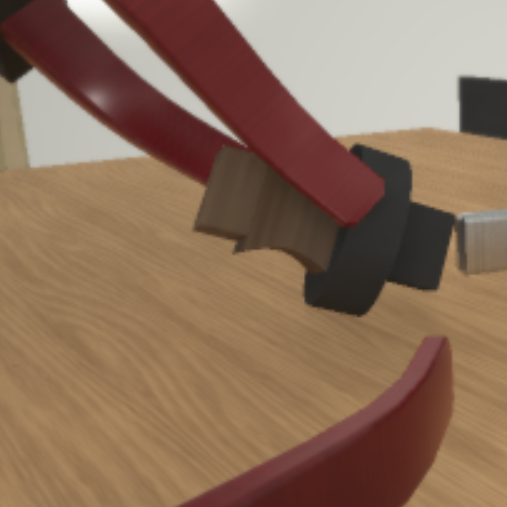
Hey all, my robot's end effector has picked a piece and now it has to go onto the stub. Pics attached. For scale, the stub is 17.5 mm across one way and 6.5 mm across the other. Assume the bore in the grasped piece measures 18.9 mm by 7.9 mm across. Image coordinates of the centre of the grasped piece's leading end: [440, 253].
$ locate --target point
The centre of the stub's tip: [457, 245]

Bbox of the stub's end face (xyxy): [454, 219, 459, 271]
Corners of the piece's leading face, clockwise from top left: [443, 217], [457, 214], [437, 291], [424, 291]
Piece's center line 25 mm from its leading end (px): [352, 228]
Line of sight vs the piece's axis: 71 degrees
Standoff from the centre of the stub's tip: 0.004 m
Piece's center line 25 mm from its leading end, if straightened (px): [347, 263]
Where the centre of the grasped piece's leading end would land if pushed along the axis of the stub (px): [456, 251]

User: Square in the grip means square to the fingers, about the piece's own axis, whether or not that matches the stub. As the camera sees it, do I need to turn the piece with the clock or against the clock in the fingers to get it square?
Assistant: against

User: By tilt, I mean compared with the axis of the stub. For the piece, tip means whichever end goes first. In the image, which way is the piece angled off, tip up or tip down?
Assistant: Tip down

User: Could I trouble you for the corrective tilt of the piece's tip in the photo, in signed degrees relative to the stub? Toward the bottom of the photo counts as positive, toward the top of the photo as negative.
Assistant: -21°

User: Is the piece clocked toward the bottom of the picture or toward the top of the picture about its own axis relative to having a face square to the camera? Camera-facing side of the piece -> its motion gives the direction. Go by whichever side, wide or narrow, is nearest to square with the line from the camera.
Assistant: Up

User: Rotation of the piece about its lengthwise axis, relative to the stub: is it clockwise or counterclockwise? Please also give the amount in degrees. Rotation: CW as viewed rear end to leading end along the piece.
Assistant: 18 degrees counterclockwise

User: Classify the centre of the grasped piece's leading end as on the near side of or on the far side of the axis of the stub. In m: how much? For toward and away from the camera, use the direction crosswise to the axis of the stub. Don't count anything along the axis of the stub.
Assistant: Hard to tell from this view: somewhere between 0.004 m to the near side and 0.007 m to the far side. A closer look or another angle would help.

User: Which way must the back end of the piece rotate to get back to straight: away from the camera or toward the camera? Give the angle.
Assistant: Away from the camera, 6°

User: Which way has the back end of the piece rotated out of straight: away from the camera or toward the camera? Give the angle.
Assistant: Toward the camera, 6°
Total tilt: 22 degrees
